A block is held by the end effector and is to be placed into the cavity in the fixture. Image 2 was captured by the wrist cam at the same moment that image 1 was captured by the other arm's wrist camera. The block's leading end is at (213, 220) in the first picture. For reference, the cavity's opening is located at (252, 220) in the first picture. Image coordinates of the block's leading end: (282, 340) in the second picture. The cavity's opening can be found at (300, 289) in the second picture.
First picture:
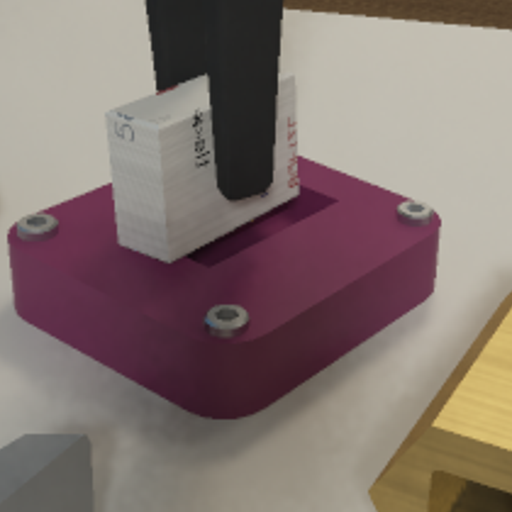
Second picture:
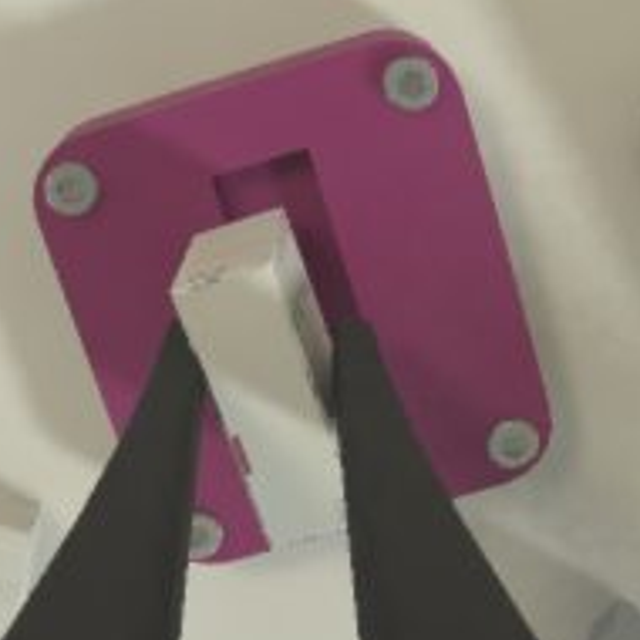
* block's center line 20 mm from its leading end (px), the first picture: (205, 105)
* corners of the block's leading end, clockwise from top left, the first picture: (123, 246), (250, 183), (294, 197), (169, 264)
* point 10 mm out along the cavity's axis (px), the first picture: (252, 166)
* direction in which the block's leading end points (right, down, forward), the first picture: [-0.03, 0.90, 0.44]
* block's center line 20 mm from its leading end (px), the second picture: (271, 403)
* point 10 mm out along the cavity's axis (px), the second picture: (301, 313)
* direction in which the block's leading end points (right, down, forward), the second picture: [0.07, -0.33, 0.94]
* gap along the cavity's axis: 0.6 mm
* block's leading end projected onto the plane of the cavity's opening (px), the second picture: (282, 338)
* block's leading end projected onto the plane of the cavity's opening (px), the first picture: (213, 223)

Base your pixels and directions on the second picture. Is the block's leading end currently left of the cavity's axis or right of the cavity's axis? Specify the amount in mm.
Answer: left, 2.1 mm

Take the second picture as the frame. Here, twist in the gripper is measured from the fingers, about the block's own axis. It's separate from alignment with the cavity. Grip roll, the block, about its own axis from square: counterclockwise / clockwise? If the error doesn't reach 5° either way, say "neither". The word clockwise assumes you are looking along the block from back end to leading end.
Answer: counterclockwise

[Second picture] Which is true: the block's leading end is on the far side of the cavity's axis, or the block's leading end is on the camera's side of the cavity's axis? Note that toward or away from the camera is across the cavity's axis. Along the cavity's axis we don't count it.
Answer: far side

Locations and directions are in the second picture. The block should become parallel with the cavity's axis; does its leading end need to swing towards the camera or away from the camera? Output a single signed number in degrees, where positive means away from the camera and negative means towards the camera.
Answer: 2

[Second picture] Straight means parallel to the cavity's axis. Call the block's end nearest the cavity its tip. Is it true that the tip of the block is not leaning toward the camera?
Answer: No

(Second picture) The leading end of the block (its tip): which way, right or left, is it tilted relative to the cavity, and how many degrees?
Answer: Right, 3°

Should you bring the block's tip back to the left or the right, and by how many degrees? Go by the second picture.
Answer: The left, 3°

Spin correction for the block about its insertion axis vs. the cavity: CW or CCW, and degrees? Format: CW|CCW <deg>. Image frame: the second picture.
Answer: CW 2

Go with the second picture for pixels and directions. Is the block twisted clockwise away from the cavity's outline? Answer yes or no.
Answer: No

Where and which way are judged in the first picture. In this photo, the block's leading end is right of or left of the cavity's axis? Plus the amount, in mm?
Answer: left, 6.3 mm

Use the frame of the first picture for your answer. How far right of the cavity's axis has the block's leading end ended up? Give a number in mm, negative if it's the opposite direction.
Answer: -6.3
